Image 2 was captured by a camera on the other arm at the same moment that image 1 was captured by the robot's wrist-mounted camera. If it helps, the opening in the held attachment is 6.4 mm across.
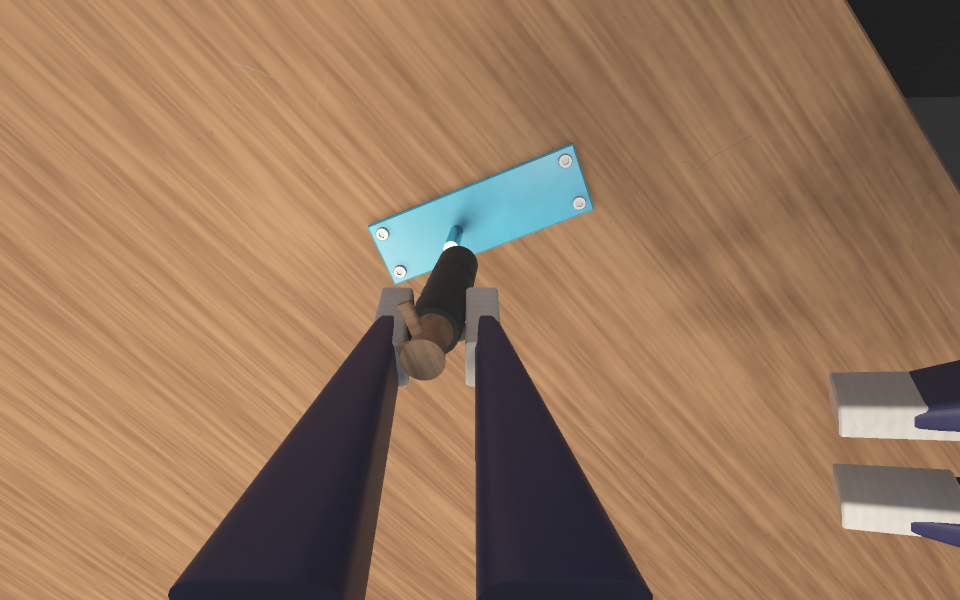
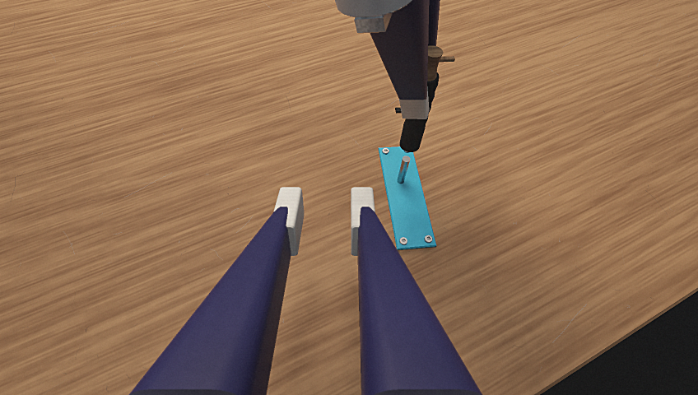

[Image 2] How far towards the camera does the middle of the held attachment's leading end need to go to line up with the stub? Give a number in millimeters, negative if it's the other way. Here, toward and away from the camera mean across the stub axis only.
-4

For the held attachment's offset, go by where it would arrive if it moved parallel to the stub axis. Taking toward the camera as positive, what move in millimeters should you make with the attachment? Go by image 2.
-4 mm
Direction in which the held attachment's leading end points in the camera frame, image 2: [-0.03, 0.56, 0.83]
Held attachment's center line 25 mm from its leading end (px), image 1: [449, 288]
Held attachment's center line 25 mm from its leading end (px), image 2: [416, 118]
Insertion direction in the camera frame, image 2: [-0.03, 0.53, 0.85]
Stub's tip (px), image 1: [451, 248]
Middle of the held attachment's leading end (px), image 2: [409, 144]
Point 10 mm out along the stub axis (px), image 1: [448, 255]
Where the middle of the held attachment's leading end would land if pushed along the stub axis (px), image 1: [461, 249]
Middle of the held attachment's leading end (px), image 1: [457, 264]
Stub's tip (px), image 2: [406, 158]
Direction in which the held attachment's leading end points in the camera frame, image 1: [0.08, -0.36, 0.93]
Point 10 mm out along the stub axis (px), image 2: [408, 150]
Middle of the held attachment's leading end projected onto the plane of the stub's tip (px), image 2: [404, 163]

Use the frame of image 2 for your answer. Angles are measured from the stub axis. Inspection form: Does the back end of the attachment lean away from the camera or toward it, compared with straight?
The back end leans 2° away from the camera.

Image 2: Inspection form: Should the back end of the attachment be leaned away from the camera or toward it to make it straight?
The back end should be leaned 2° toward the camera.

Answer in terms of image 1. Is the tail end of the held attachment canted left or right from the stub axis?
Left

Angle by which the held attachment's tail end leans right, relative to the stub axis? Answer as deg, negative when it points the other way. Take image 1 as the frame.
-2
